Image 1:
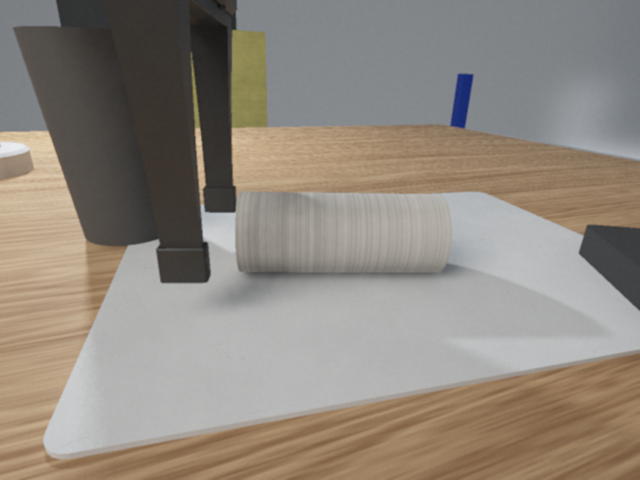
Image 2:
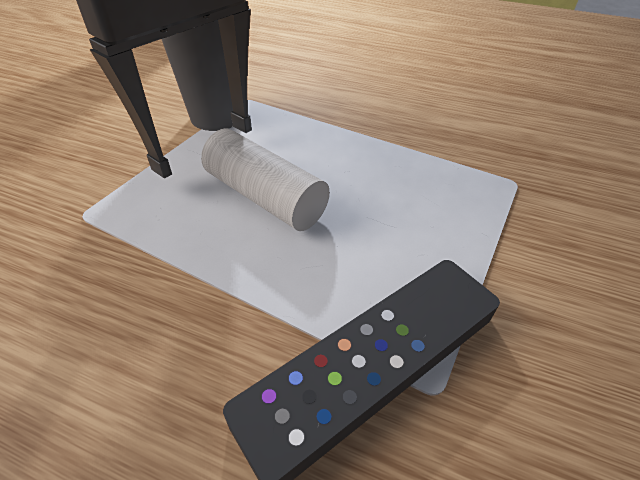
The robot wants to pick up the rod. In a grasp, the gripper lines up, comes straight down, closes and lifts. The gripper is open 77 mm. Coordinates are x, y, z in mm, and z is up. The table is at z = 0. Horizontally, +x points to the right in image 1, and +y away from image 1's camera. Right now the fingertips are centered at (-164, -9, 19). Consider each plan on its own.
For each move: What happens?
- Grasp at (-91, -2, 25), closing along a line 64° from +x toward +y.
It slips out of the fingers as they lift.
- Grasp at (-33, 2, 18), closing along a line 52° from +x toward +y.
A finger catches its edge, and pushes it aside.
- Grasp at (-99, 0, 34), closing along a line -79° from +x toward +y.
It slips out of the fingers as they lift.
